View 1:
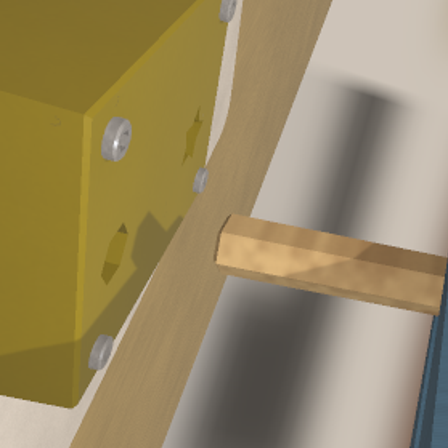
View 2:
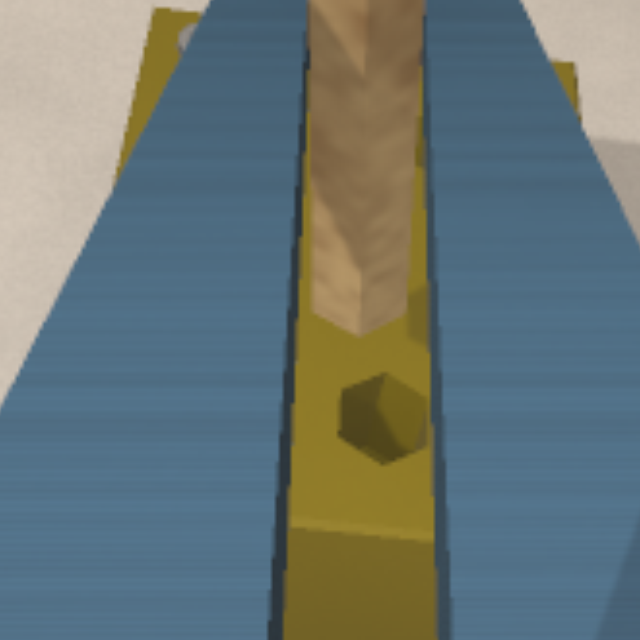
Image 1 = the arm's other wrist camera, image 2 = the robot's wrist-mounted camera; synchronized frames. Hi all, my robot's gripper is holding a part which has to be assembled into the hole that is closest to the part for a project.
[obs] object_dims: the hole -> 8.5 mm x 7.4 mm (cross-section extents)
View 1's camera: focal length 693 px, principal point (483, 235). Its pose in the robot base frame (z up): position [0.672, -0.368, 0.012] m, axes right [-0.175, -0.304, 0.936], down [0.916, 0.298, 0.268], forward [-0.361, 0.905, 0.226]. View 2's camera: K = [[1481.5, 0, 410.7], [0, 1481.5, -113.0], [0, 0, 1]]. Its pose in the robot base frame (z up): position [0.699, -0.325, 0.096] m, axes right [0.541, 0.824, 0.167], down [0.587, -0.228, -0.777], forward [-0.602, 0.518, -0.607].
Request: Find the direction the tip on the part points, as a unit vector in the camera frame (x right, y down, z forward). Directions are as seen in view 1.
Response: [-0.97, -0.20, -0.10]
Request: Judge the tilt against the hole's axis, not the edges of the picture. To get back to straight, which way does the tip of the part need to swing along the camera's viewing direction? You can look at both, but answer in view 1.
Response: Toward the camera
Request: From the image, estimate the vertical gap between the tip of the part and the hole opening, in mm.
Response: 12.0 mm
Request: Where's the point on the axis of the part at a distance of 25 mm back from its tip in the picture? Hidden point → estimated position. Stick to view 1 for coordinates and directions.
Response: (411, 280)
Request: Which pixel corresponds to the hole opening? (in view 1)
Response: (115, 254)
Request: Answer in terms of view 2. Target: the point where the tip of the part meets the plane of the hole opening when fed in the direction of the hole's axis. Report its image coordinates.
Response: (338, 382)
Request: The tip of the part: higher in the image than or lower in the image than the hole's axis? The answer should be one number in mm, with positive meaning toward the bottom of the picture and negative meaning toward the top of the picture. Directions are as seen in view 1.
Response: -4.7
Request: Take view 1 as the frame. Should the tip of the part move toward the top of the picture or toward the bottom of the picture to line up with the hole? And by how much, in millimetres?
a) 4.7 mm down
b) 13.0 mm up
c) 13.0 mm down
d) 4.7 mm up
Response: a
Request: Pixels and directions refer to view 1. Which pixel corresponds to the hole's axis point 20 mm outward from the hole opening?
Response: (274, 293)
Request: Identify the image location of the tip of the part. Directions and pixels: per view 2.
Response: (359, 293)
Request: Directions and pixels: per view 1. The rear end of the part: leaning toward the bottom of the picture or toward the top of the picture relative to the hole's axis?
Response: Up
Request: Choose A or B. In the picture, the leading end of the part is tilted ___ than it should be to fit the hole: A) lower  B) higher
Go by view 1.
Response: A
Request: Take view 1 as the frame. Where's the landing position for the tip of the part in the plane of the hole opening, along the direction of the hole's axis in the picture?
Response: (125, 217)
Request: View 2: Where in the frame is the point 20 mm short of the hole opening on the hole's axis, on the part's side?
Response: (427, 264)
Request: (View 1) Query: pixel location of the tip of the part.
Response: (222, 242)
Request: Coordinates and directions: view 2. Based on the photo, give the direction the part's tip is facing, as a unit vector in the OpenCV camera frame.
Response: [-0.04, 0.75, 0.66]
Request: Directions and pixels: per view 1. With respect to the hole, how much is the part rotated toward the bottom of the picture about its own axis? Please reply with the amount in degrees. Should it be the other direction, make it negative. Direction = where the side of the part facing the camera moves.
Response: +2.0
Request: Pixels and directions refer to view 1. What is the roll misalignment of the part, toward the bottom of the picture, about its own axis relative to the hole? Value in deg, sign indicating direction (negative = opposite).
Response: +2.0
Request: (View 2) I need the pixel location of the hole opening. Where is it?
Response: (384, 417)
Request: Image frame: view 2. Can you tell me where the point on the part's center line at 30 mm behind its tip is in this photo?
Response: (365, 28)
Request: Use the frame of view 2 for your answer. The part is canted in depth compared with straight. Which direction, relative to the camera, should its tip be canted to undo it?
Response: Toward the camera
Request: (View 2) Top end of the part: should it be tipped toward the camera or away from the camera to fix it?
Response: away
